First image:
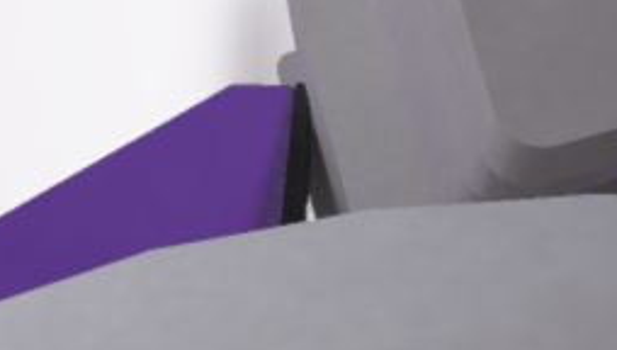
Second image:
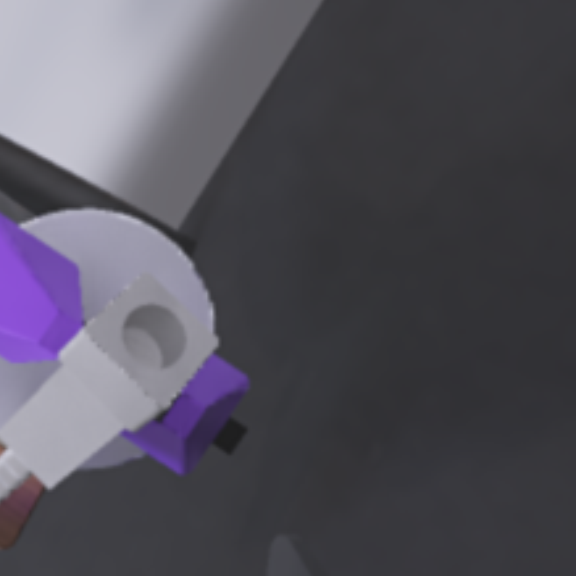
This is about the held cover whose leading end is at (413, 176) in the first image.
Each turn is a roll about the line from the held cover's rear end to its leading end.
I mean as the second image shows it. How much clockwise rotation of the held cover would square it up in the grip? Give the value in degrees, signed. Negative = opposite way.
-16
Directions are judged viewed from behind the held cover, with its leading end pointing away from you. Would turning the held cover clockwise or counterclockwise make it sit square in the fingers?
clockwise
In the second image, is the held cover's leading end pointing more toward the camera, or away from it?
toward
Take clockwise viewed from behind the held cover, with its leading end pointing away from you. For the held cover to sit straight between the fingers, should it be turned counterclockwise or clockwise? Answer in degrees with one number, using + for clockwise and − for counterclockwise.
16
